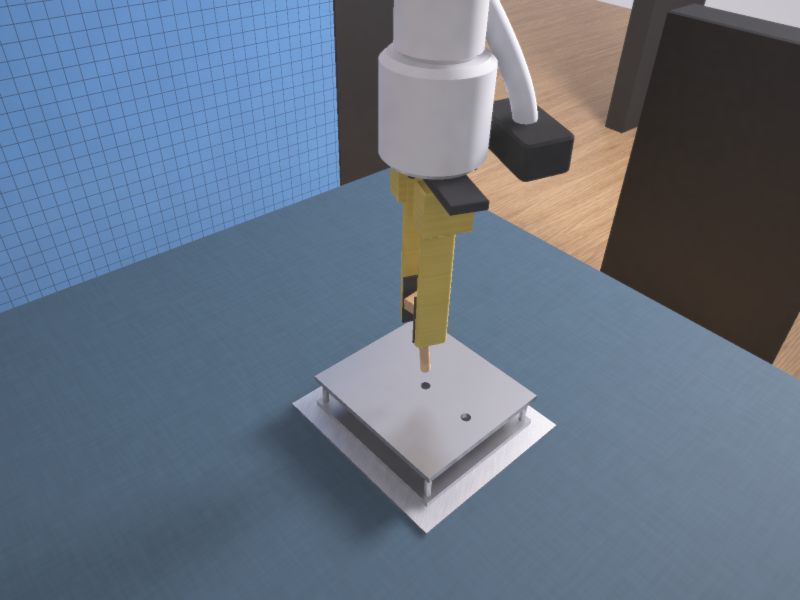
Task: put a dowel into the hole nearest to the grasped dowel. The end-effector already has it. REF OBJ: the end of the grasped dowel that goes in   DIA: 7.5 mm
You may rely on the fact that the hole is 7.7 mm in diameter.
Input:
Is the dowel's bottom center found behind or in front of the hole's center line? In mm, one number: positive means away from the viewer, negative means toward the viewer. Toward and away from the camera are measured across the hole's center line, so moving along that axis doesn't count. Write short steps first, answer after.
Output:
Bottom at (425, 368), hole at (425, 385)
Gap along the axis ≈ 26.1 mm
Pushed straight in, it lands at (423, 393)
Its miss has a component of 8.1 px toward the viewer
Scale that way ≈ 0.95 px/mm
Offset = 8.1 / 0.95 = 8.5 mm
=> -8.5
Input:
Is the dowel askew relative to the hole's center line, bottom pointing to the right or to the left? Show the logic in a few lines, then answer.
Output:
Bottom at (425, 368)
10 mm back along its center line: (424, 359)
If it were straight, that would be at (425, 359)
The difference has a component of 1.1 px to the left
At about 1.38 px/mm, that's 1.1 / 1.38 = 0.8 mm
Its back end leans asin(0.8 / 10) = 5° that way, so its bottom points to the right
=> right
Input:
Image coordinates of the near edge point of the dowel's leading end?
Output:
(425, 372)
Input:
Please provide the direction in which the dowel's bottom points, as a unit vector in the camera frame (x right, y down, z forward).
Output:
[0.06, 0.77, 0.64]
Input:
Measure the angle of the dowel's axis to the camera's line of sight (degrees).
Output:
44 deg
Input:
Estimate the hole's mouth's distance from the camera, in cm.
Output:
50.4 cm
